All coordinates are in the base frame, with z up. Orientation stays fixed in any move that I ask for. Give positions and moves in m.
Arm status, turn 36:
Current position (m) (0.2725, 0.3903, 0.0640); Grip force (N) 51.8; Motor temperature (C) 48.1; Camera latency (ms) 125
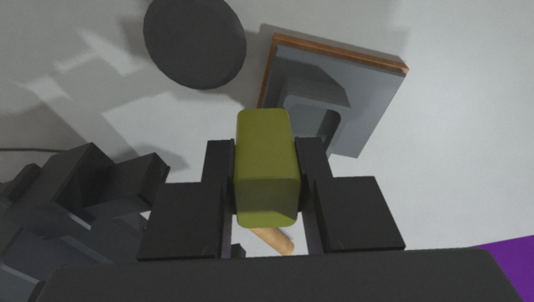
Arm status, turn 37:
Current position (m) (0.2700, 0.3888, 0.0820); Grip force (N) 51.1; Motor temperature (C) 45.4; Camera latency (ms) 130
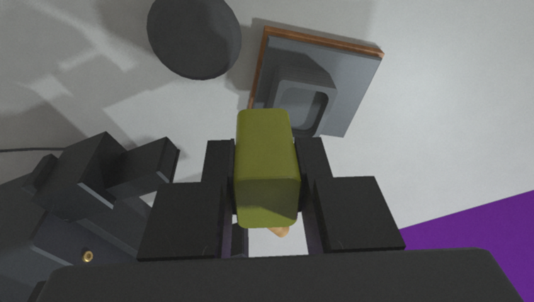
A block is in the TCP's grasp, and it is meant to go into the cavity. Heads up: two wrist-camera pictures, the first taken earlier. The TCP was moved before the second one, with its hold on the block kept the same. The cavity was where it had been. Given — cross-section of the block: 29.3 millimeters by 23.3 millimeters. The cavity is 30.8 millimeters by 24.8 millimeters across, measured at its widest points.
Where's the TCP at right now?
(0.2700, 0.3888, 0.0820)
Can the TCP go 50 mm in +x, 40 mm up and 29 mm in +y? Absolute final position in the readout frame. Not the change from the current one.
(0.3200, 0.4178, 0.1220)
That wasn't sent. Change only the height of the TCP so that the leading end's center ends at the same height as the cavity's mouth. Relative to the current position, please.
(0.0000, 0.0000, -0.0201)
